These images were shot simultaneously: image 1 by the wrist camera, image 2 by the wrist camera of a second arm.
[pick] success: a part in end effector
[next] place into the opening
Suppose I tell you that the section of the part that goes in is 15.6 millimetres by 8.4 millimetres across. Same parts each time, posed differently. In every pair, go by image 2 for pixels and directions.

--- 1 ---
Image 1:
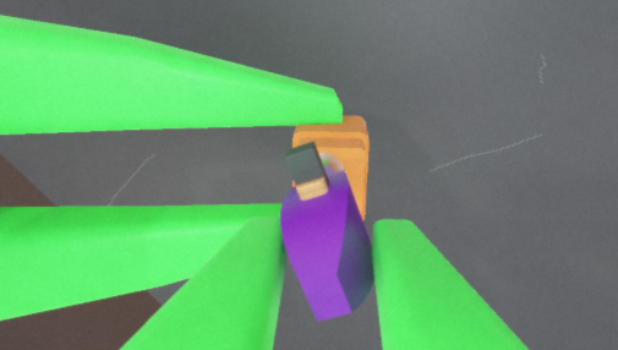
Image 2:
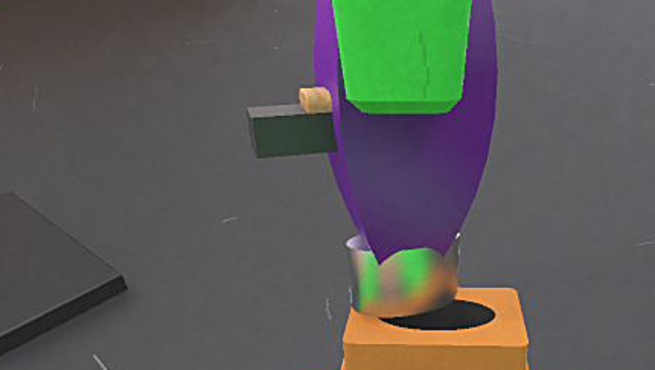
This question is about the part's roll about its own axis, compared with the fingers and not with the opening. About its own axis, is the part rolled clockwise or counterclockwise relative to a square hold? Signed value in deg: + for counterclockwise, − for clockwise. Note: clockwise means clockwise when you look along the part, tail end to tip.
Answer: 20.2
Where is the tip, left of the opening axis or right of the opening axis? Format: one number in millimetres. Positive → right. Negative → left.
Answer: -4.4
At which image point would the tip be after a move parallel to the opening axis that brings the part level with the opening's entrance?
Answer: [405, 311]

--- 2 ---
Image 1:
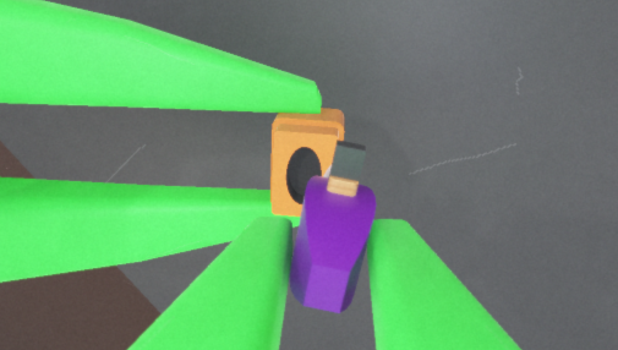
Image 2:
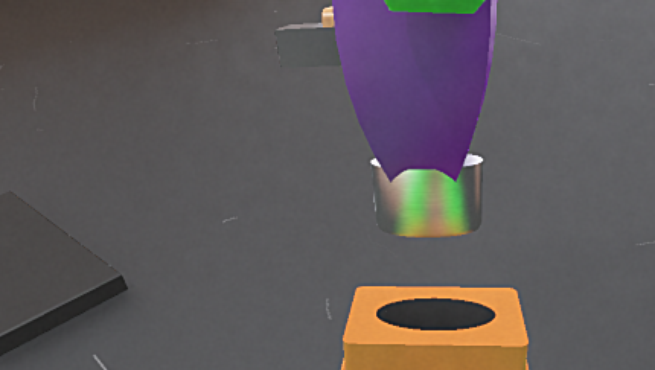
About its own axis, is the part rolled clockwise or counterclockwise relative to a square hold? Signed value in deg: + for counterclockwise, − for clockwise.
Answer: -10.4
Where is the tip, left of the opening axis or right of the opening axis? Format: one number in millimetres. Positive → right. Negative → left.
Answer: -1.2
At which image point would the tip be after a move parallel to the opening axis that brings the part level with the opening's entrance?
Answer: [428, 285]
